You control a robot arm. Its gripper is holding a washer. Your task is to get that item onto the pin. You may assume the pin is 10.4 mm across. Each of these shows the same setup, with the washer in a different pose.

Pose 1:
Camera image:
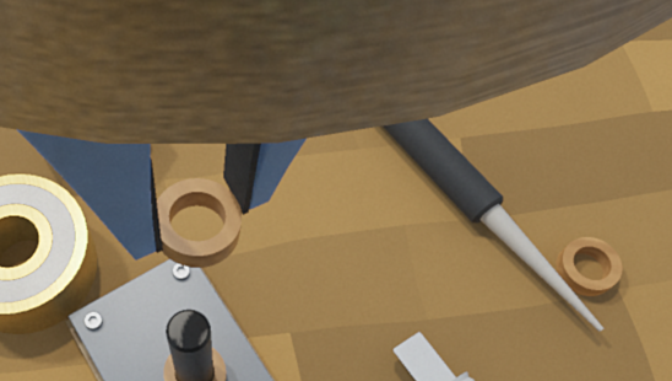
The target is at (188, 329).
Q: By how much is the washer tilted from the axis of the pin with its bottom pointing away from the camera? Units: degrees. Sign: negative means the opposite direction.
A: -3

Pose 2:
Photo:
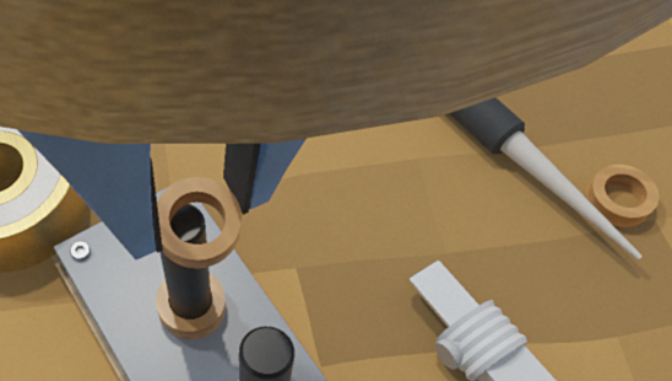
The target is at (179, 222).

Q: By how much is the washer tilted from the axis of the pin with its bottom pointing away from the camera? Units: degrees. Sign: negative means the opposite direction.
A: 9

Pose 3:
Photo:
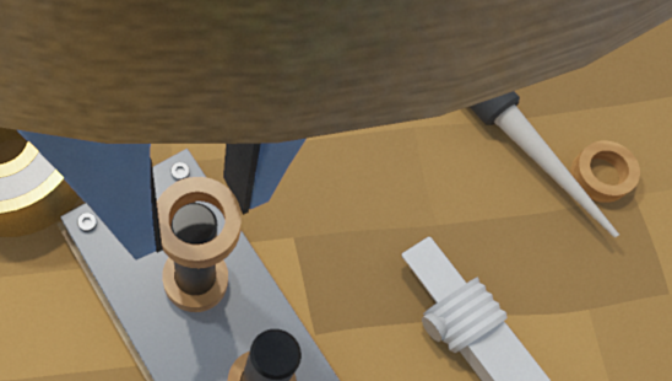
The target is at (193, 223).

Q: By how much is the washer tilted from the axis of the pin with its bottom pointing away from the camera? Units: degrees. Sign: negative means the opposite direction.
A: 1

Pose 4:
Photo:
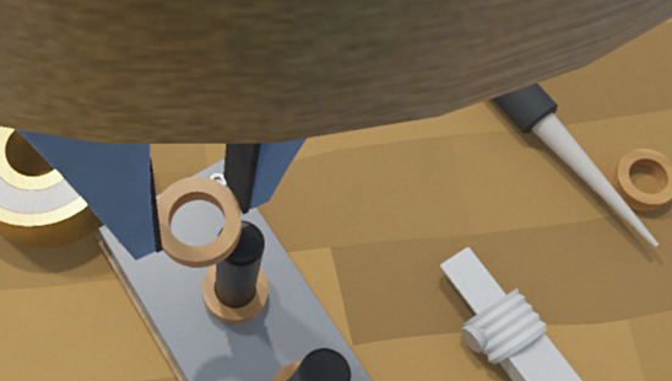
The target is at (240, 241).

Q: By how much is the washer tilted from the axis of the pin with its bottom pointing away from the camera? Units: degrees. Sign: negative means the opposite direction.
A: 3

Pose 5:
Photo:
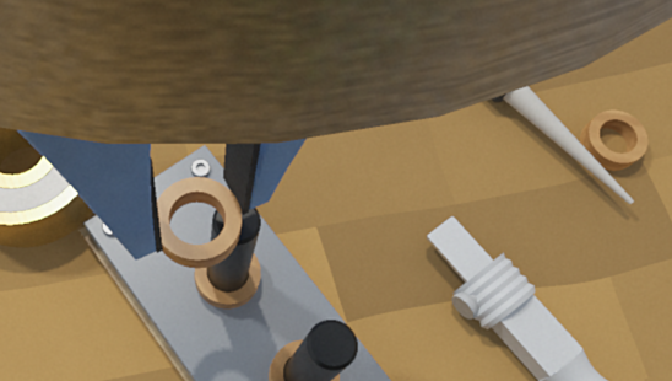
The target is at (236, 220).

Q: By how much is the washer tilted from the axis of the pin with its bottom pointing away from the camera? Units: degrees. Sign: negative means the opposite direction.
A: -1

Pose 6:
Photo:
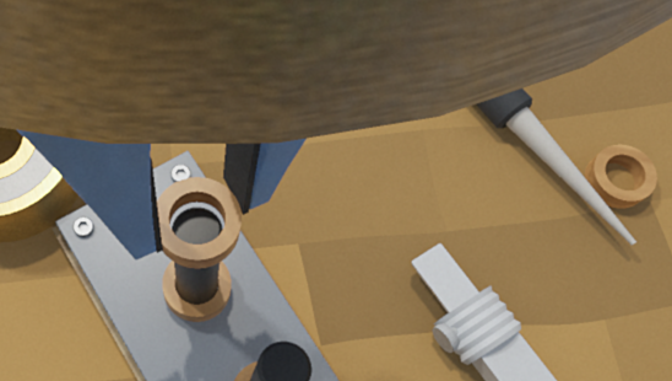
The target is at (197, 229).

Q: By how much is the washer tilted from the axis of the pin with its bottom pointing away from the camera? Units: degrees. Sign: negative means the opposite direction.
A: 0

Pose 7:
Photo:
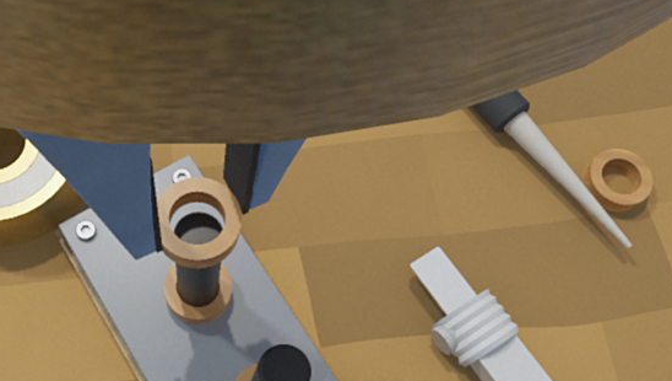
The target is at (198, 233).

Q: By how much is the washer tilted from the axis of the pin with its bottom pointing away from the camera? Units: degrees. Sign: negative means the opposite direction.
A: 0

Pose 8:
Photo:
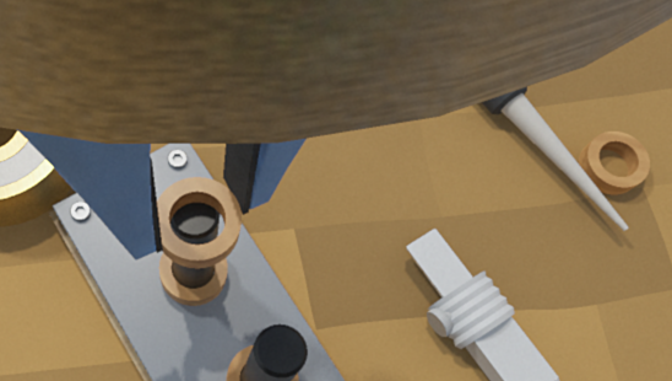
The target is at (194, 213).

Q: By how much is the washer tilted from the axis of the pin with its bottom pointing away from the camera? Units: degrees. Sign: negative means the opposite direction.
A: 0
